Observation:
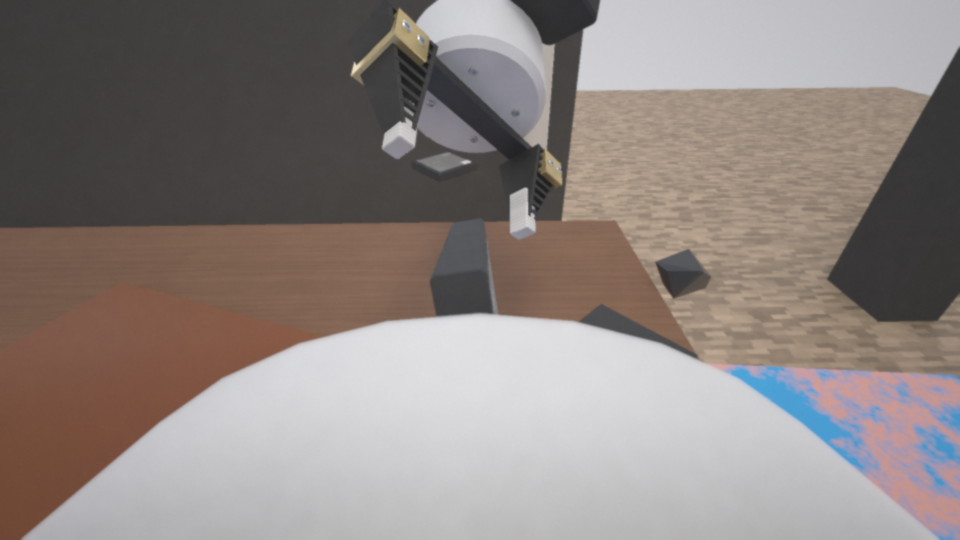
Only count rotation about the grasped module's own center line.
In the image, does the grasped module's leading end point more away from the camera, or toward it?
Away

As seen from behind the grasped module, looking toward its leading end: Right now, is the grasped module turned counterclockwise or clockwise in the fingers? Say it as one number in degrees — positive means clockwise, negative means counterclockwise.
-9
